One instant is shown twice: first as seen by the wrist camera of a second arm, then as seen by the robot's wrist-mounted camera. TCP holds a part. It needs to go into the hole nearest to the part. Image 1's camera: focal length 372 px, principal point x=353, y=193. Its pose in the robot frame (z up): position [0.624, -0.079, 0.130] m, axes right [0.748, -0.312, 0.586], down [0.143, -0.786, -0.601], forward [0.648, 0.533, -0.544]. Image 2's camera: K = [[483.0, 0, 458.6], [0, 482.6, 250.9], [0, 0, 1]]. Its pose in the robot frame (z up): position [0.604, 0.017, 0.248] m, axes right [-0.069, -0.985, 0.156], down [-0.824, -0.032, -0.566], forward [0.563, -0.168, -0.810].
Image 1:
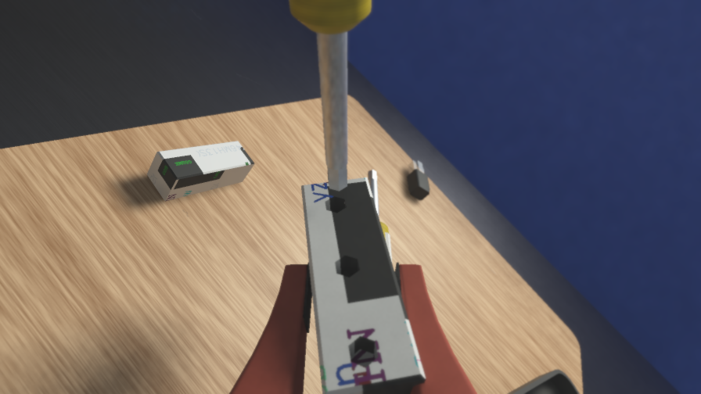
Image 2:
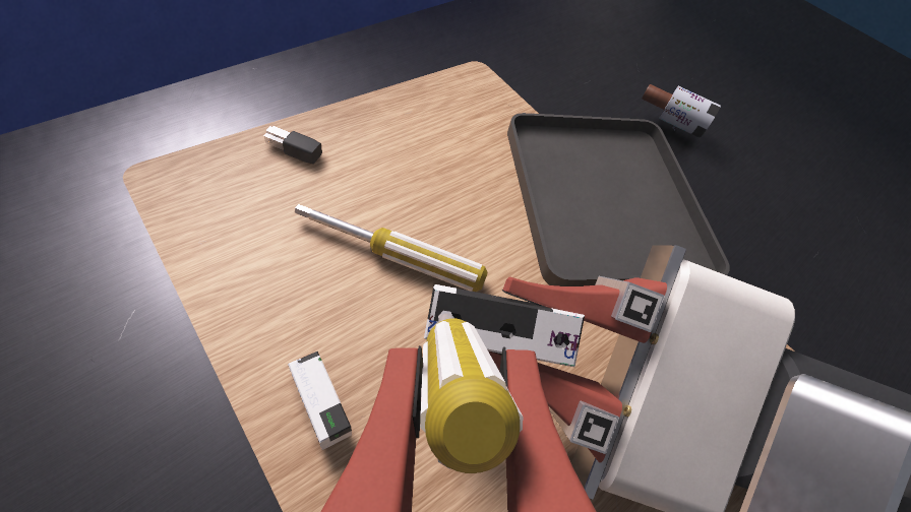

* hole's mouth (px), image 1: x=335, y=204
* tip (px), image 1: x=337, y=184
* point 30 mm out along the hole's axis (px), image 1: x=330, y=126
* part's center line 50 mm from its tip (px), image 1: x=331, y=29
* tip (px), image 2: x=445, y=317
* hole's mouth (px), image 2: x=454, y=320
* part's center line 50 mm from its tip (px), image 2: x=451, y=341
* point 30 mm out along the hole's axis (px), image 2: x=452, y=333
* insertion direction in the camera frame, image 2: [0.01, -0.01, 1.00]
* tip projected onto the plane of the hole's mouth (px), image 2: x=446, y=315
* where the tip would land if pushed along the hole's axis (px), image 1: x=338, y=195
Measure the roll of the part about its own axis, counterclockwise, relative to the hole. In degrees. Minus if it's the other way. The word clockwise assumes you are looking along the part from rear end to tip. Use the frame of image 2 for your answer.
0
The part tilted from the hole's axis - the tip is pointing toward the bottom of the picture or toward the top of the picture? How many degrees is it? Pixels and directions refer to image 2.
up, 1°
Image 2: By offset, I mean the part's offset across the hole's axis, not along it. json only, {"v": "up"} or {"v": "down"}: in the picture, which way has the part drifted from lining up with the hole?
{"v": "up"}
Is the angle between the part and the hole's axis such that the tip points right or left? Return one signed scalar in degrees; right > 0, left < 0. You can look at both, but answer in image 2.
-4
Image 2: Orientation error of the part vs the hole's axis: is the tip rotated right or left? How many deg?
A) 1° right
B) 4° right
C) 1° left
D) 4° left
D
